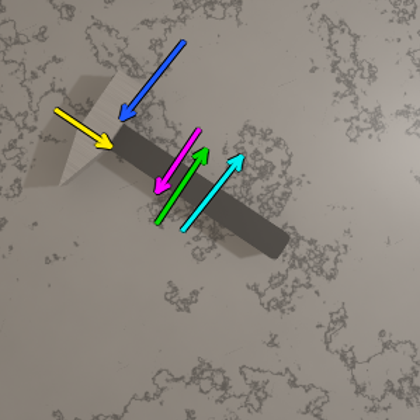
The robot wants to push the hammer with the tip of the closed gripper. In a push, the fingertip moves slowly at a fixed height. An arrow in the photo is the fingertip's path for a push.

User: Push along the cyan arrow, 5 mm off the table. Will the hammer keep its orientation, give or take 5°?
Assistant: No
